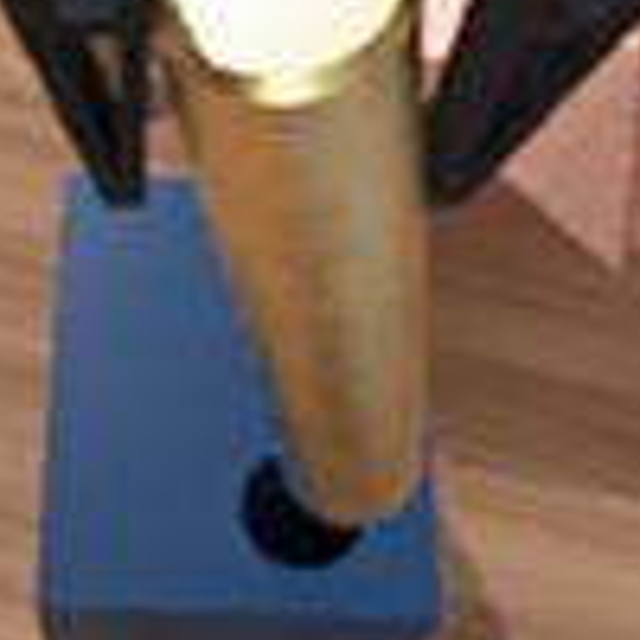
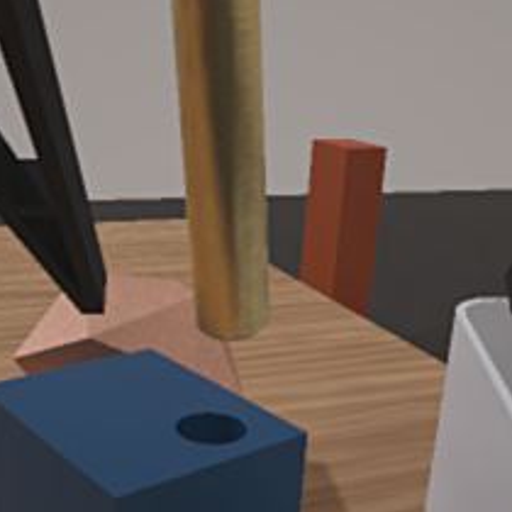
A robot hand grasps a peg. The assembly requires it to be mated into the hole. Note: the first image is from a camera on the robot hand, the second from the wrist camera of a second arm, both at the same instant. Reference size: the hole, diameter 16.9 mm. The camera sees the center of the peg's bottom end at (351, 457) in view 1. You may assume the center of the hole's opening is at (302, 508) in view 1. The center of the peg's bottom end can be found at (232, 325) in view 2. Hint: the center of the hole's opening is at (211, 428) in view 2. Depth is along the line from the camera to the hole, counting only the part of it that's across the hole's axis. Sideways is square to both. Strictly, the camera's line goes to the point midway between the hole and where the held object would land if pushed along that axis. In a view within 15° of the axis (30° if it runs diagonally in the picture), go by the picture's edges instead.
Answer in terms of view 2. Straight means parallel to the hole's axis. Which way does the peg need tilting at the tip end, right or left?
Left
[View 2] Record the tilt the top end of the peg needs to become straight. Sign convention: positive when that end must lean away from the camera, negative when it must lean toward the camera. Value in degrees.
9°
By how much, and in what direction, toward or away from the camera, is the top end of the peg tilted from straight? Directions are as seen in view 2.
9° toward the camera
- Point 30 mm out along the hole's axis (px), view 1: (331, 425)
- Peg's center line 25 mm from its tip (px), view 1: (341, 385)
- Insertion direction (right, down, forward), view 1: [0.00, 0.47, 0.88]
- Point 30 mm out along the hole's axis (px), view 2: (217, 304)
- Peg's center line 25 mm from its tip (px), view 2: (226, 218)
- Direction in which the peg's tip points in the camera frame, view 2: [0.05, 0.87, 0.49]
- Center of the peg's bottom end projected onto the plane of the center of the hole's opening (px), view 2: (226, 428)
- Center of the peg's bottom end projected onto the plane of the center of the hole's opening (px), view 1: (325, 523)
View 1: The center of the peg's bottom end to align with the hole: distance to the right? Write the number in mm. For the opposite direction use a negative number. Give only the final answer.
-3.5
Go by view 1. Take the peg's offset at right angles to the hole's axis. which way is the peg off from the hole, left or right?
right
